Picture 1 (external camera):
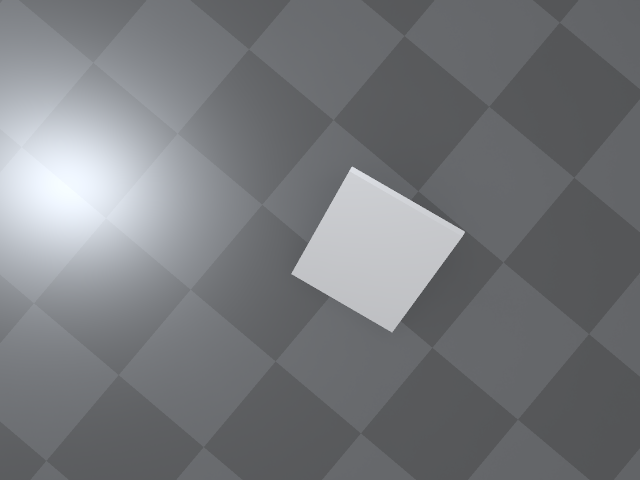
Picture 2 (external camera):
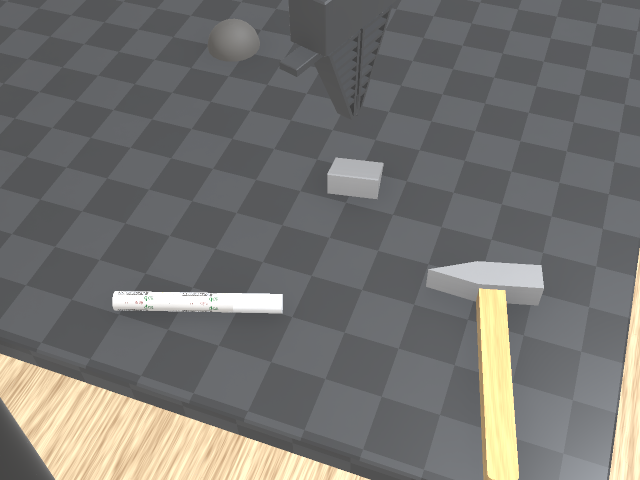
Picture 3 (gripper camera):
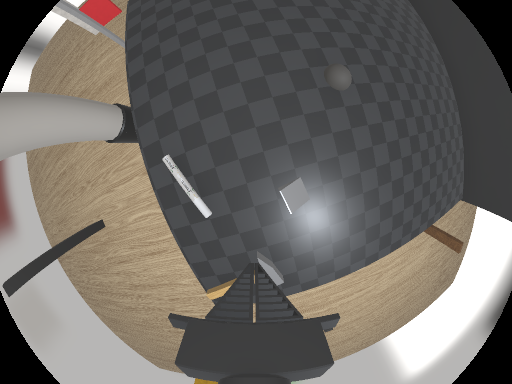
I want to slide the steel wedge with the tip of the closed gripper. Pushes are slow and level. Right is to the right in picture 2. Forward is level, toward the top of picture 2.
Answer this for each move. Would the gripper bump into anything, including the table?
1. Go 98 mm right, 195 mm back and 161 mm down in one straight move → Yes
